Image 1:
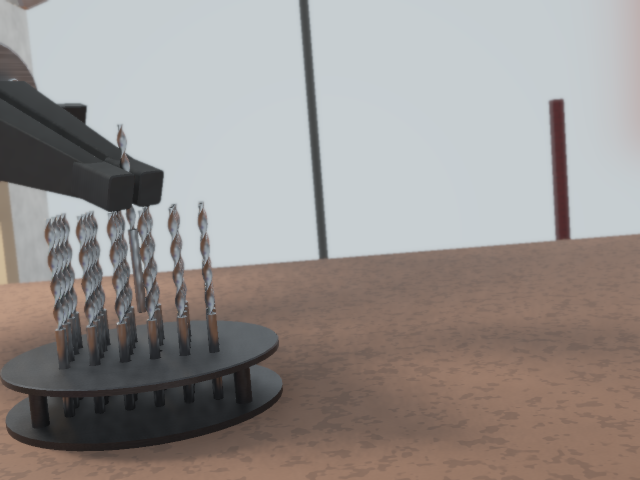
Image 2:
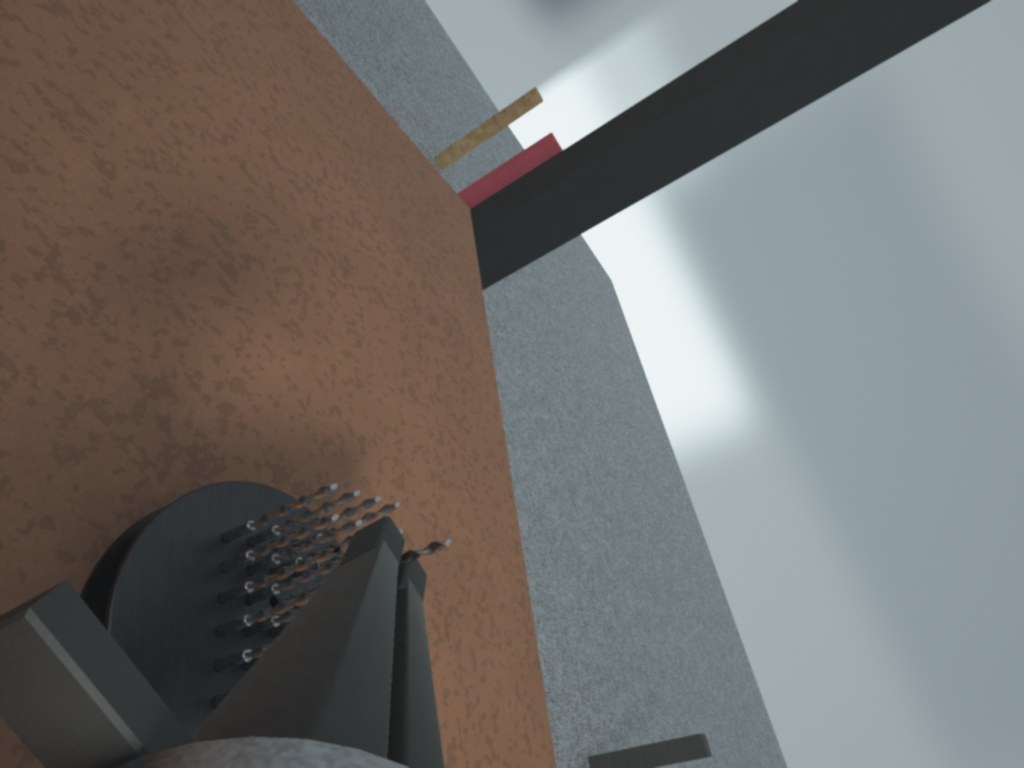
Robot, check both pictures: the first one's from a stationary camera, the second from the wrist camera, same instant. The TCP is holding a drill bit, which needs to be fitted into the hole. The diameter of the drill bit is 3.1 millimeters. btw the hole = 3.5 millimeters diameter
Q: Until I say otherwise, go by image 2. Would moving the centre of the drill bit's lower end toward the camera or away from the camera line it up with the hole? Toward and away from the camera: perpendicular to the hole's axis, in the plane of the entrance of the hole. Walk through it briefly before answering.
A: Image 2: leading end at (282, 602), hole at (273, 601)
Image 1: leading end at (142, 311), hole at (157, 351)
Let g be the gap along the axis, d the offset away from image 2's camera, and s the offset downward in image 2
s ≈ 1.2 mm
In image 2 it looks 2.0 mm out along the axis: 0.67 g + 0.75 d = 2.0
In image 1 it looks 13.0 mm out along the axis: 0.98 g - 0.21 d - 0.06 s = 13.0
Solving: g = 11.7 mm, d = -7.8 mm
Answer: Away
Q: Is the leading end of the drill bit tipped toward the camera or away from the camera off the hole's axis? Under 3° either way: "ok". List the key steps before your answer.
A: Leading end at (282, 602)
50 mm back along its center line: (417, 553)
If it were straight, that would be at (415, 549)
The difference has a component of 0.9 px away from the camera
At about 2.27 px/mm, that's 0.9 / 2.27 = 0.4 mm
Its rear end leans asin(0.4 / 50) = 0° that way
Answer: ok
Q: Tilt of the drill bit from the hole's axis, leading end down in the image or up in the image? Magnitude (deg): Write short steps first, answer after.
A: Leading end at (282, 602)
50 mm back along its center line: (417, 553)
If it were straight, that would be at (415, 549)
The difference has a component of 4.3 px down in the image
At about 3.88 px/mm, that's 4.3 / 3.88 = 1.1 mm
Its rear end leans asin(1.1 / 50) = 1° that way, so its leading end points up in the image
Answer: Up, 1°
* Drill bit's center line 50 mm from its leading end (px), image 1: (123, 156)
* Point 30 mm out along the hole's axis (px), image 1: (147, 256)
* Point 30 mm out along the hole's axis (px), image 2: (344, 573)
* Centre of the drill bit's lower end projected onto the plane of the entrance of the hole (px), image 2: (254, 613)
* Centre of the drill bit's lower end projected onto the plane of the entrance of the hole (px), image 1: (146, 347)
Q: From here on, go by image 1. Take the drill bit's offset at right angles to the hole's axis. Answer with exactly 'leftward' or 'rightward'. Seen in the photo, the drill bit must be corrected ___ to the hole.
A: rightward
